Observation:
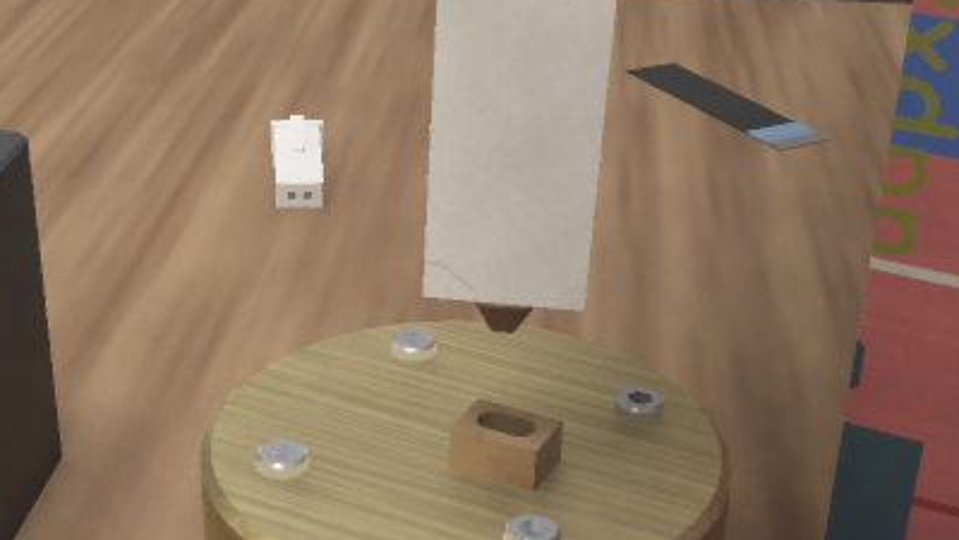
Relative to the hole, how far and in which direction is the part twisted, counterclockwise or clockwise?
It's twisted 21.7° counterclockwise.
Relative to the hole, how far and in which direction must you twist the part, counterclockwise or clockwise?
Twist it 21.7° clockwise.
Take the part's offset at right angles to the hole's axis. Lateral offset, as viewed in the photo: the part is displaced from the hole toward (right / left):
Left
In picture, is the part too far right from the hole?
No
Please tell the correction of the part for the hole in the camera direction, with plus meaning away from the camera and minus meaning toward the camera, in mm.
-1.1 mm
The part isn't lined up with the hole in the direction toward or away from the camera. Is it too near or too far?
Too far
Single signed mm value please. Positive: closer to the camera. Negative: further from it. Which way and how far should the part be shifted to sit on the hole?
1.1
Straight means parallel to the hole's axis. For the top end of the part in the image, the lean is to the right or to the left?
right
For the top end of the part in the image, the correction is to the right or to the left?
left
